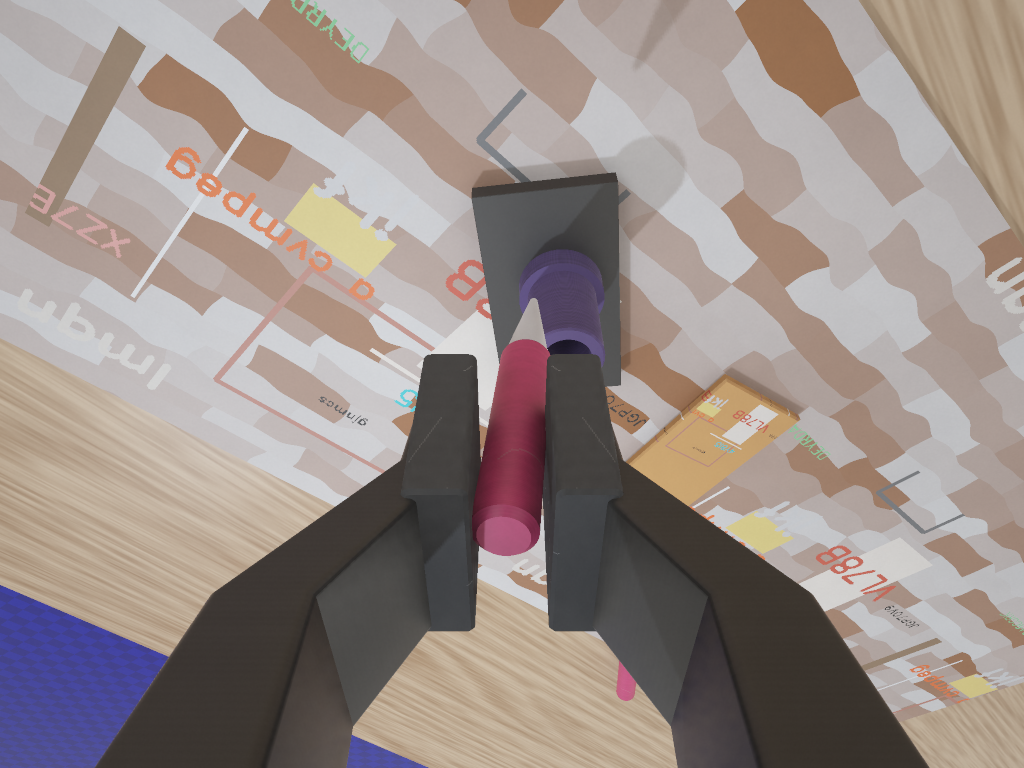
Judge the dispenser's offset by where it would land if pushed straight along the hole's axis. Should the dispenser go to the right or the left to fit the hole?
It should go to the right.
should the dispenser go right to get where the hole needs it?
yes
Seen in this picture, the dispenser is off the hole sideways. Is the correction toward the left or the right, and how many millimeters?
Toward the right, 6 mm
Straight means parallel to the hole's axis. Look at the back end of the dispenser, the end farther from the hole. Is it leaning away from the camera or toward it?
Toward it
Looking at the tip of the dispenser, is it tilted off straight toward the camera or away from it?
Away
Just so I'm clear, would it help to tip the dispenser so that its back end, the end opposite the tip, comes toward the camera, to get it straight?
No
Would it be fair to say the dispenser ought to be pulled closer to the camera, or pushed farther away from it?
pushed
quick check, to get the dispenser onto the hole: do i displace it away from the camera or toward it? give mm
away from the camera, 19 mm
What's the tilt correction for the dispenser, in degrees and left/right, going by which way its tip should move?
4° left
